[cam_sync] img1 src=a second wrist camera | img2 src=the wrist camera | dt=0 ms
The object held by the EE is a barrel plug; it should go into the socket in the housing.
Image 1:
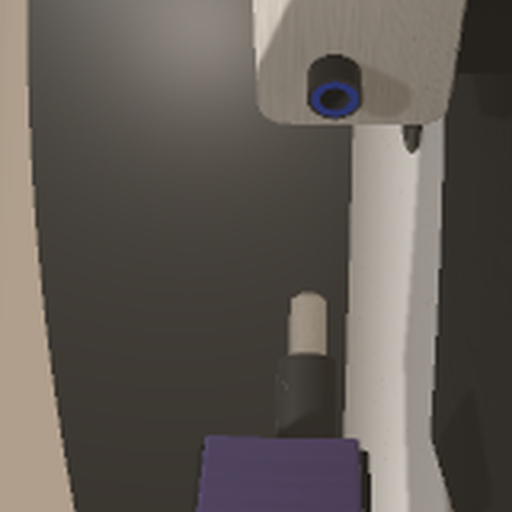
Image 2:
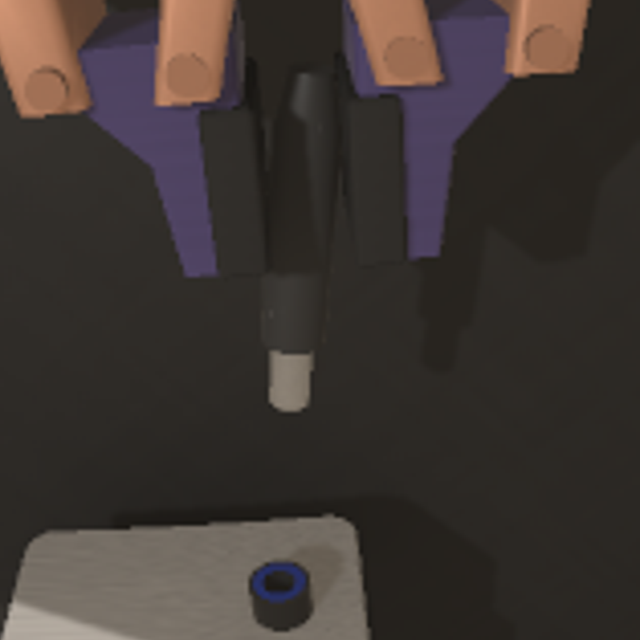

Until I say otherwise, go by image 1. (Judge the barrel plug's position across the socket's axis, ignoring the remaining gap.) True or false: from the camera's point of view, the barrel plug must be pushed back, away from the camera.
False
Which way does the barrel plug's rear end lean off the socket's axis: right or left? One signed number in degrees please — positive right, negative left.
0
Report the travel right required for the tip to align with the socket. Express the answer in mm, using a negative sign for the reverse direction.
4
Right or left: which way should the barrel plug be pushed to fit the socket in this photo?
It should be pushed to the right.
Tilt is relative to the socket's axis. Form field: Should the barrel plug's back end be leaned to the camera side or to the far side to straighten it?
The back end should be leaned 8° to the camera side.
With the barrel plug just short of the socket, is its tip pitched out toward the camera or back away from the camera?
Out toward the camera
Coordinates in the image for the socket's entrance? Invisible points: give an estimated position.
(334, 99)
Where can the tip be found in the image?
(308, 297)
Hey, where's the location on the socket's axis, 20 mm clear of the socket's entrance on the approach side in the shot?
(336, 179)
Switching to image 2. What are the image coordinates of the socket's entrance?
(279, 582)
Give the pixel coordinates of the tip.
(288, 403)
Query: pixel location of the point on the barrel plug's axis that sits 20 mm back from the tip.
(297, 279)
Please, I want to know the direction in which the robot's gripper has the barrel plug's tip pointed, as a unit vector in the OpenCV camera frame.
[-0.08, 0.90, 0.42]
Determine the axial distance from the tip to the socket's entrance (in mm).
41
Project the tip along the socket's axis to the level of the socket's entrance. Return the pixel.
(311, 597)
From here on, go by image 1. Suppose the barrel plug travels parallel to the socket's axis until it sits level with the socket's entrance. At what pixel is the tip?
(312, 118)
